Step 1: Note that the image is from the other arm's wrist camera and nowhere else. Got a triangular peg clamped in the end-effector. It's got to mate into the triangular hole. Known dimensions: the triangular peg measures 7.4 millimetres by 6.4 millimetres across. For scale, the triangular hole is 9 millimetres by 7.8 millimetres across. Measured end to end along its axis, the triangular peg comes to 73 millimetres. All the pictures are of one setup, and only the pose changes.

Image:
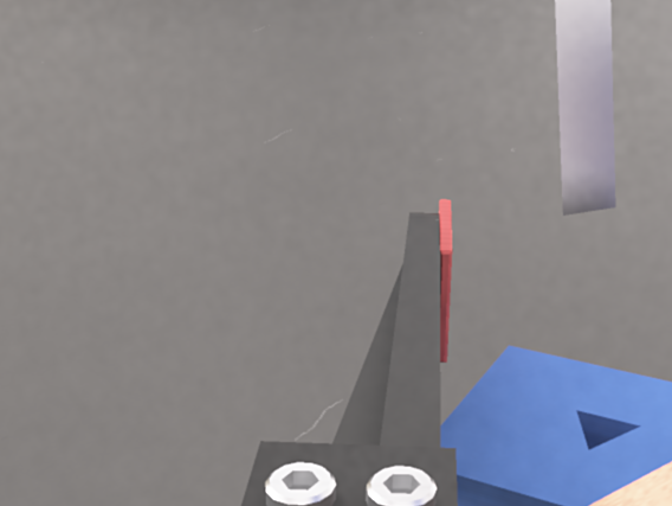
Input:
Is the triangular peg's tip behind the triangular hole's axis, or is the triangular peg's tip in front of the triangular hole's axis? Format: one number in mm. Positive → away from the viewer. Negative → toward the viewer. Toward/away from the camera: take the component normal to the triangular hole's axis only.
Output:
+8.0
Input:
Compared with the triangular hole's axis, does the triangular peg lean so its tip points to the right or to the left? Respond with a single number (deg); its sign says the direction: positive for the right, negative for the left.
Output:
+3
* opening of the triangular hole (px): [601, 428]
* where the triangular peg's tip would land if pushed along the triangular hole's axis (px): [578, 393]

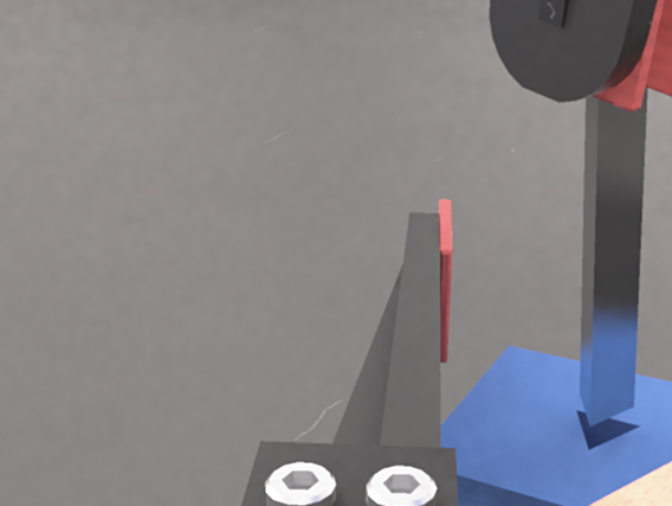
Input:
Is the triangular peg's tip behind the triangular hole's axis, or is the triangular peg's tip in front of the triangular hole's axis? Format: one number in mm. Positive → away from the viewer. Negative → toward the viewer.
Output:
+0.1
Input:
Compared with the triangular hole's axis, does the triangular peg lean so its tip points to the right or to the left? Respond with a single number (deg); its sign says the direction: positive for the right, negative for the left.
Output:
0
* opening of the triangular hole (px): [601, 428]
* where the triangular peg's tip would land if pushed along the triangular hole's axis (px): [600, 427]

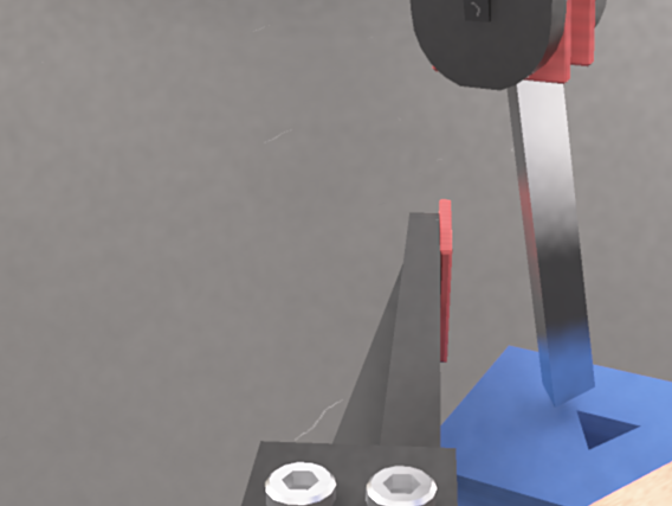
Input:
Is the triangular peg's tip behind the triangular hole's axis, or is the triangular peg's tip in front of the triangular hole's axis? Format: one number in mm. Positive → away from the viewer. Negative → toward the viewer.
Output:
+3.8
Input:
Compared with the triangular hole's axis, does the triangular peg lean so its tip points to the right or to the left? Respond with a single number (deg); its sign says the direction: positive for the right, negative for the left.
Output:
+7
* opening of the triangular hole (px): [601, 428]
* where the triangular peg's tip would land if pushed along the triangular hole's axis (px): [563, 409]

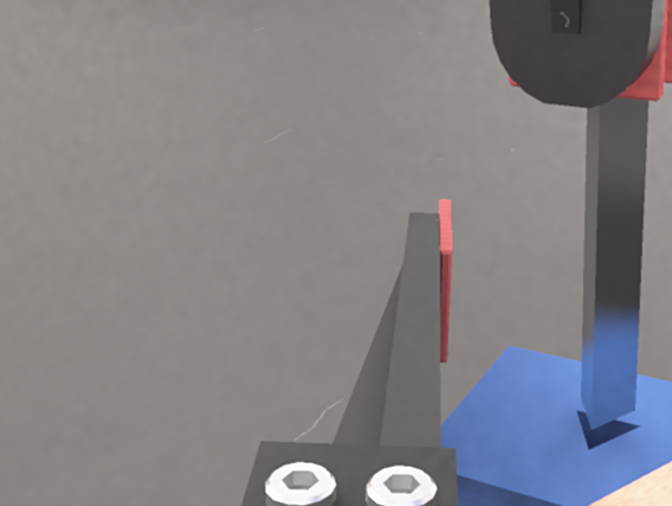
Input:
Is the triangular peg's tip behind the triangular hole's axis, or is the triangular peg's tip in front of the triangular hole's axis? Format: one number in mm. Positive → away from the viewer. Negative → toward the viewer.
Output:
0.0
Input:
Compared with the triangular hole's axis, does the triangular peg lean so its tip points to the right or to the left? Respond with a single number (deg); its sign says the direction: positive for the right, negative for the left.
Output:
0
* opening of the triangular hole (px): [601, 428]
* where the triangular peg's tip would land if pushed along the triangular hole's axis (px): [601, 428]

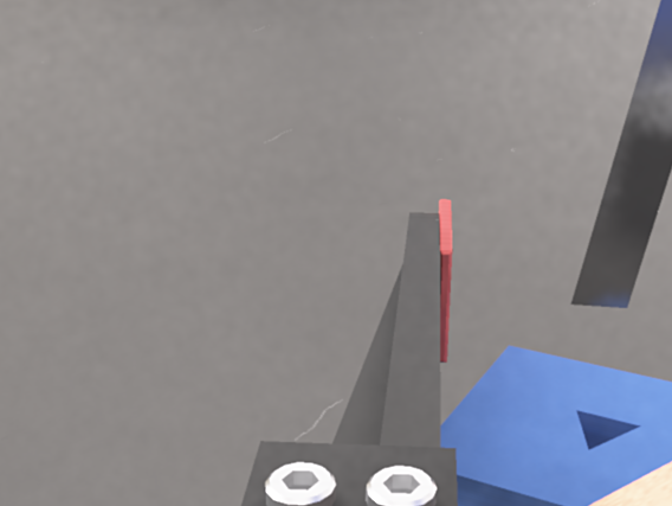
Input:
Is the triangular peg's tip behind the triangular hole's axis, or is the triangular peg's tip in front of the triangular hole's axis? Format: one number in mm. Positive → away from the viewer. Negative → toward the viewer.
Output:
-4.2
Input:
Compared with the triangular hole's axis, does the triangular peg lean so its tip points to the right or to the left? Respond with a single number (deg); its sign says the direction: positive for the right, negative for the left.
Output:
-14
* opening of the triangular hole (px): [601, 428]
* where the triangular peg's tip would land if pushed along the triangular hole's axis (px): [588, 446]

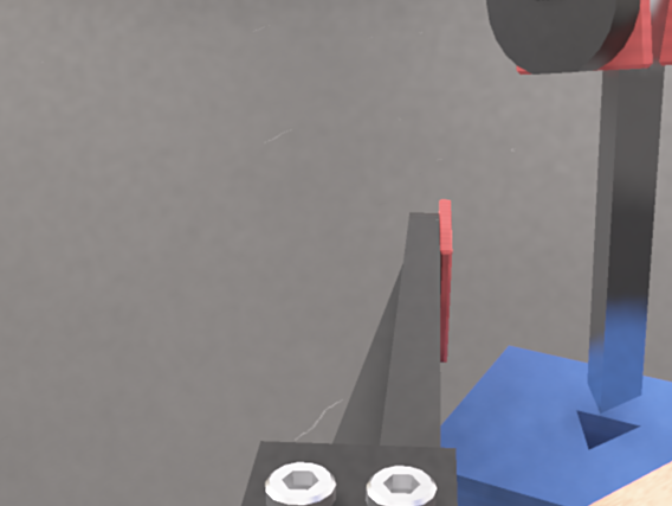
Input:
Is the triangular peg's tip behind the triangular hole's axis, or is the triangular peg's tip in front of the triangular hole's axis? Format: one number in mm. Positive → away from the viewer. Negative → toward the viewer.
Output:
+2.7
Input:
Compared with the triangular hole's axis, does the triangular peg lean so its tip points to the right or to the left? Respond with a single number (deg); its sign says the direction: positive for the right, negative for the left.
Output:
-1
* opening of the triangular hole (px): [601, 428]
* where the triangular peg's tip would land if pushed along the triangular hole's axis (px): [608, 417]

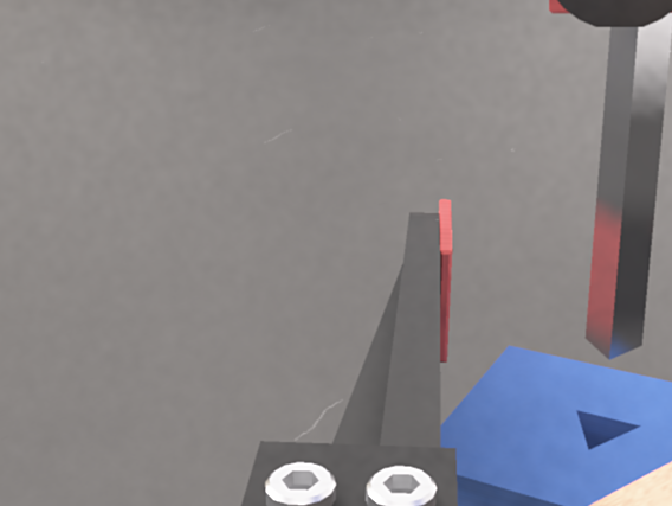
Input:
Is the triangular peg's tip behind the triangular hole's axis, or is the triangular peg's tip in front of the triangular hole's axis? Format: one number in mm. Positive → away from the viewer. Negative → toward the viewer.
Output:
+3.5
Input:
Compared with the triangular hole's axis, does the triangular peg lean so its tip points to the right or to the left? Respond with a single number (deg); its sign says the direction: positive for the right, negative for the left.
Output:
-3
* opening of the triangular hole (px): [601, 428]
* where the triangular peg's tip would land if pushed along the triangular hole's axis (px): [609, 413]

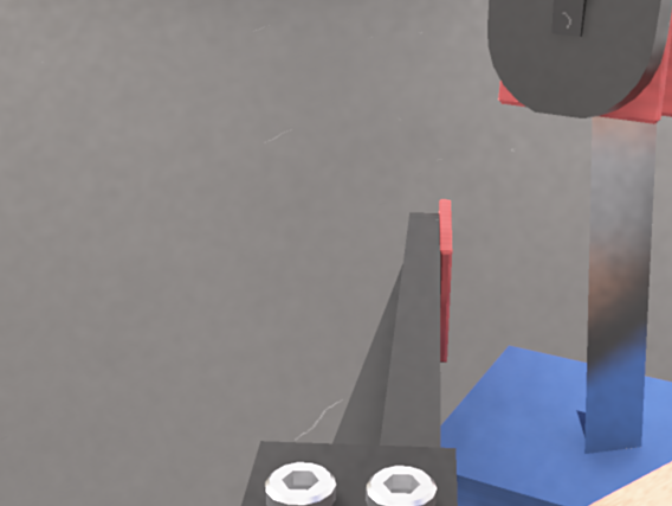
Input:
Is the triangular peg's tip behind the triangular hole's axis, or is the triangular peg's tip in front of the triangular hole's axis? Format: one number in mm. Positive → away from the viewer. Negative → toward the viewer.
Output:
-2.8
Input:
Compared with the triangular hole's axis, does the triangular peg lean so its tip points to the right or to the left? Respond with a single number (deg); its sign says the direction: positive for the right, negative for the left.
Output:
0
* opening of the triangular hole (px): [601, 428]
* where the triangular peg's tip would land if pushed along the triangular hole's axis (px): [607, 441]
